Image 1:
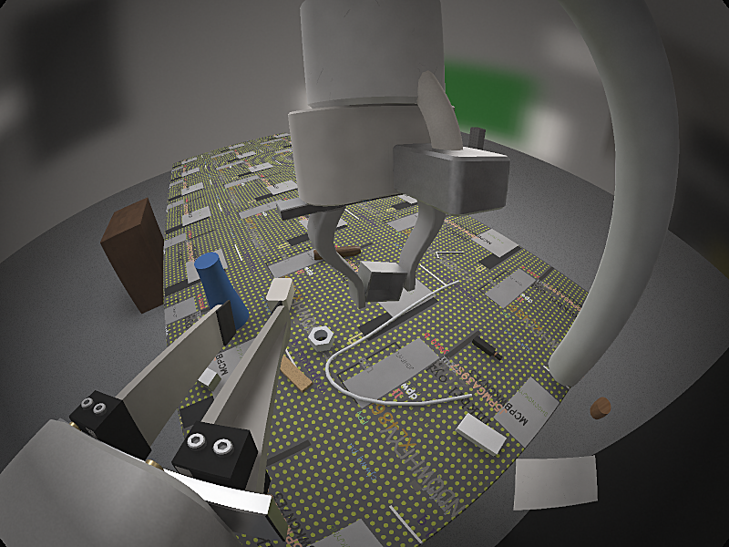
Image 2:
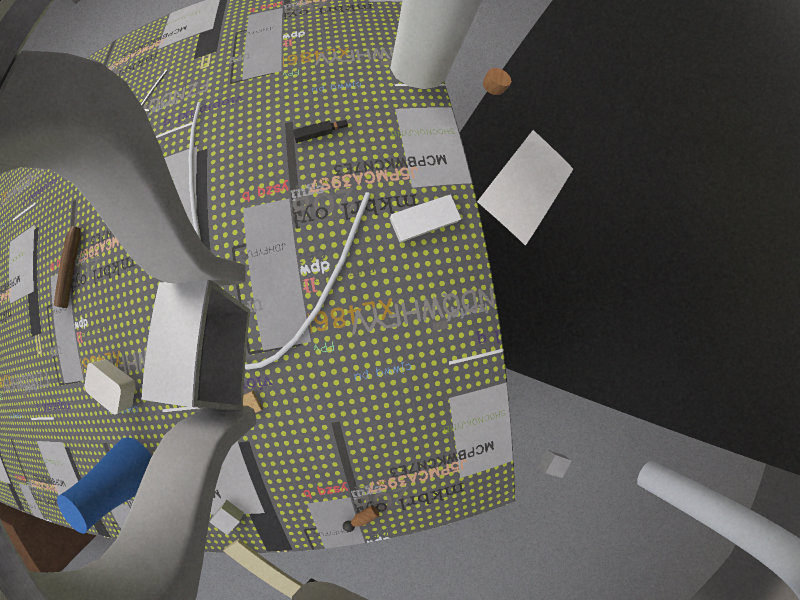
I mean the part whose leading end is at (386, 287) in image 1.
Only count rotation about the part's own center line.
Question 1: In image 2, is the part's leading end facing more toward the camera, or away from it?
toward
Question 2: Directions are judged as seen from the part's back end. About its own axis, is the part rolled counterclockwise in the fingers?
yes
